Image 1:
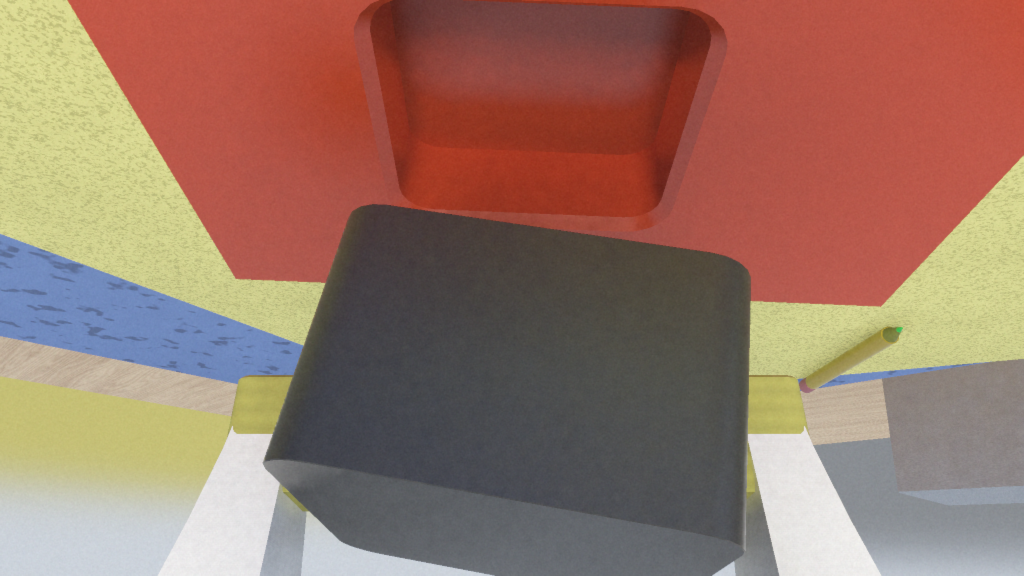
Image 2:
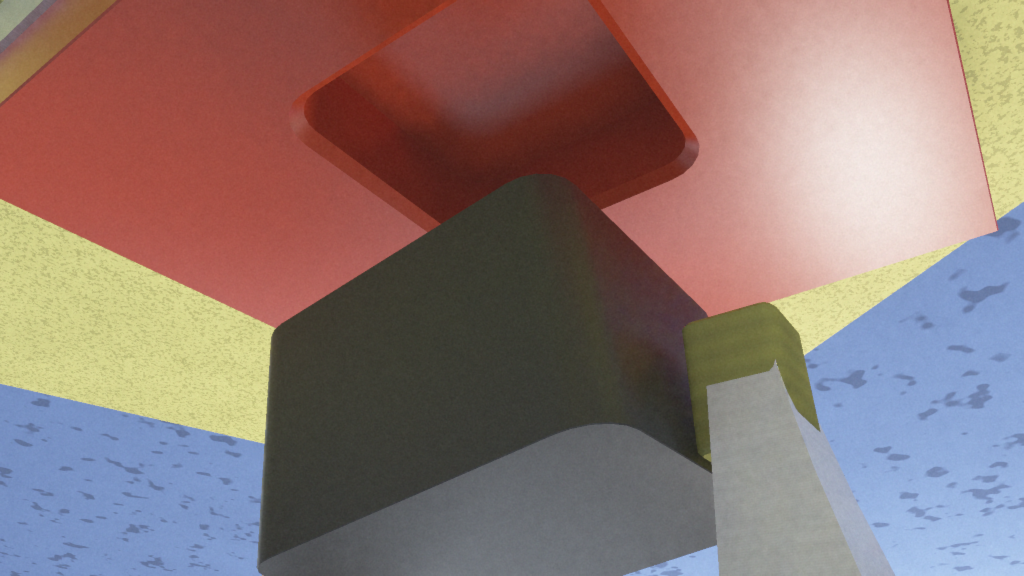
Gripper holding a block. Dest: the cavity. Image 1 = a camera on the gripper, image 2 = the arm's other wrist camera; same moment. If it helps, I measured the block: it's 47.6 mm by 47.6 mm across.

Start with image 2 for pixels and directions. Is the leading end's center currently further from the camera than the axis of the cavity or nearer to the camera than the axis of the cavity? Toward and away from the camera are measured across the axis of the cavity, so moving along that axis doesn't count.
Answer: further
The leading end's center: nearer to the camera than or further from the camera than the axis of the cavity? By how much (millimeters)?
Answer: 1.5 mm further
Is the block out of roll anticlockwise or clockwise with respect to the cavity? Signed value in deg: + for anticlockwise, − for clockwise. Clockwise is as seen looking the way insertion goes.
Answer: 1
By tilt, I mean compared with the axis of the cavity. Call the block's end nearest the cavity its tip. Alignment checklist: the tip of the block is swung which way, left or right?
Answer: left
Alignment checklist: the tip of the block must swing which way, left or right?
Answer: right
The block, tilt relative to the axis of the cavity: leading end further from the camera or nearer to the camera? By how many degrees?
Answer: 5° further
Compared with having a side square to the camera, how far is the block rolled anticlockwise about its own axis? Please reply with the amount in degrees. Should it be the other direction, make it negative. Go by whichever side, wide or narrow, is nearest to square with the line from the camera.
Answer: 32
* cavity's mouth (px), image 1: (534, 135)
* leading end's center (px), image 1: (539, 324)
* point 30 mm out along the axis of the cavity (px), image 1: (528, 295)
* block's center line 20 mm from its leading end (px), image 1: (514, 464)
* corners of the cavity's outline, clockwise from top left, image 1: (361, 6), (722, 20), (655, 227), (402, 216)
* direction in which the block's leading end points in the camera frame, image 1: [0.18, -0.86, 0.49]
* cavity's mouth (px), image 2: (501, 140)
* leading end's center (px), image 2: (502, 332)
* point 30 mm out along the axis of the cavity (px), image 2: (507, 297)
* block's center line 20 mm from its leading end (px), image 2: (522, 464)
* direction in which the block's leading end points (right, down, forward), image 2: [-0.14, -0.80, 0.59]
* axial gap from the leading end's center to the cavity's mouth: 34.9 mm
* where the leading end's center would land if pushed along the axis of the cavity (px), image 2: (496, 147)
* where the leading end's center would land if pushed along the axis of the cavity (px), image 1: (544, 133)
